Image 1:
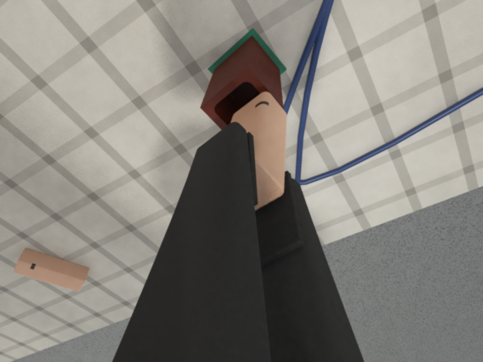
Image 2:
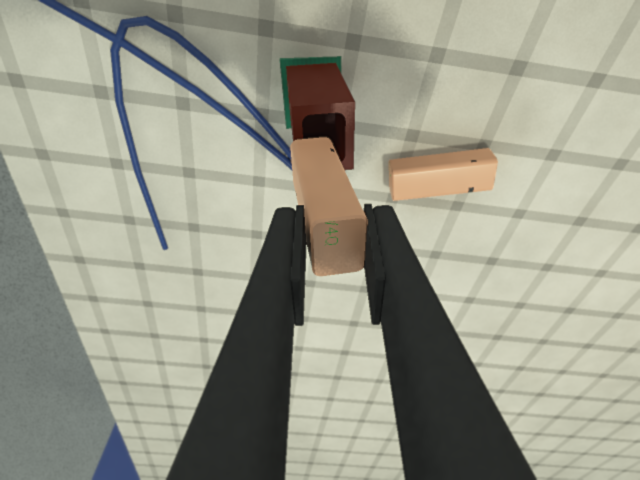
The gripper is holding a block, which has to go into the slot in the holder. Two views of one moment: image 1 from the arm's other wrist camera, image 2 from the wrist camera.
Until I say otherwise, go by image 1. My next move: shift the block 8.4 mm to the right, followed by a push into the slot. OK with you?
Not yet. That move goes the wrong way. Tilt the block's rear end 4° to the right, pivoting on its leading end. Shift the block 8.4 mm to the left. Then guide it straight in.
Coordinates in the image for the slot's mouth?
(241, 107)
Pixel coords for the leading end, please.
(259, 116)
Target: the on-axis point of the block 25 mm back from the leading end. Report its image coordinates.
(254, 143)
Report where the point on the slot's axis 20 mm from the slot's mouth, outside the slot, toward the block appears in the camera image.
(238, 128)
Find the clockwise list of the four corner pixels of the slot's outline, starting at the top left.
(211, 108), (247, 78), (272, 107), (236, 134)
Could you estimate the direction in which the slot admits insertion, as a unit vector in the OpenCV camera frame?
[0.06, -0.57, 0.82]
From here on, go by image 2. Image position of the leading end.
(311, 162)
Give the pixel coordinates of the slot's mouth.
(324, 140)
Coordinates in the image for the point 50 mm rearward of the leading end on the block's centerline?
(335, 235)
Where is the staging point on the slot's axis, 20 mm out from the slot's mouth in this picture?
(330, 163)
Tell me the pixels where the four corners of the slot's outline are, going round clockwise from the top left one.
(301, 115), (345, 111), (345, 162), (304, 165)
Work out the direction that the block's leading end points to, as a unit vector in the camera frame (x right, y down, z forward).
[-0.16, -0.59, 0.79]
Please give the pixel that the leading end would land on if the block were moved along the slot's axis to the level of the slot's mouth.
(310, 154)
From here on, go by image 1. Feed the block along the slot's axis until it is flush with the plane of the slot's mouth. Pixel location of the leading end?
(259, 109)
